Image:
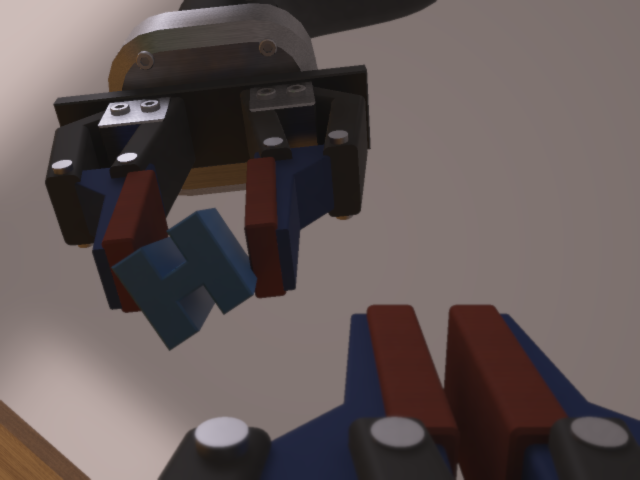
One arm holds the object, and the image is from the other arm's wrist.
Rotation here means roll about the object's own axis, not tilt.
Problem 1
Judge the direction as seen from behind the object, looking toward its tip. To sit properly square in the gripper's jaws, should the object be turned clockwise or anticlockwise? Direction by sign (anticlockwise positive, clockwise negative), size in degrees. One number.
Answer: 27.3
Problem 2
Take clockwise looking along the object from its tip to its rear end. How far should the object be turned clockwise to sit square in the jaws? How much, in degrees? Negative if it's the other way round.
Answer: 27.3
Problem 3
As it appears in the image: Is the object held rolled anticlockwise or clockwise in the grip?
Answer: anticlockwise
